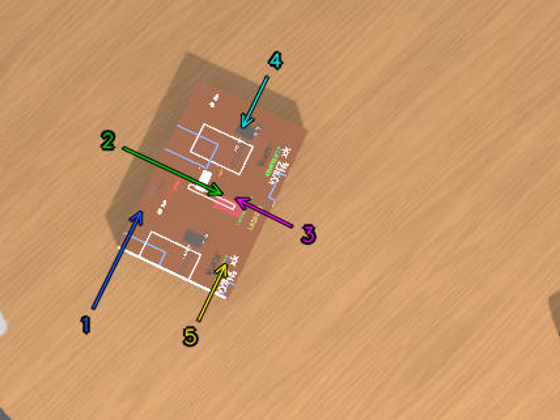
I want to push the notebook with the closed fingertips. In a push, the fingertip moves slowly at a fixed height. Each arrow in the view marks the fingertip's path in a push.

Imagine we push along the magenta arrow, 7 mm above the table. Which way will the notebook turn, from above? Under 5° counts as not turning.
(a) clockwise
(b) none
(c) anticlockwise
b
